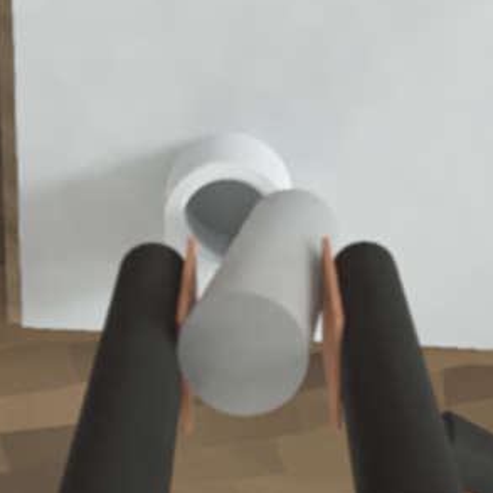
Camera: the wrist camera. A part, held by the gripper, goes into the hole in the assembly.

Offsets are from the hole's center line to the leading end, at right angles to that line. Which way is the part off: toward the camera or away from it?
Toward the camera, 1.2 mm.

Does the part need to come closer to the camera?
No.

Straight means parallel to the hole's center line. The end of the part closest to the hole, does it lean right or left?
It leans right.

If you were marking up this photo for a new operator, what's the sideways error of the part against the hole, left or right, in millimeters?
Right, 9.8 mm

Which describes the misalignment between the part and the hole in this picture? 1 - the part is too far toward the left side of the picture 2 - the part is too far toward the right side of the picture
2

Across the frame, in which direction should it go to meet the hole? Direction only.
left

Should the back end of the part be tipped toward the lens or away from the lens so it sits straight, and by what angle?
Away from the lens, 7°

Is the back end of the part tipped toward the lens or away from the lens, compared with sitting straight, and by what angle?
Toward the lens, 7°

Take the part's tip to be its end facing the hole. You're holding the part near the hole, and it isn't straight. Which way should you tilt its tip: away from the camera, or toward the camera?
toward
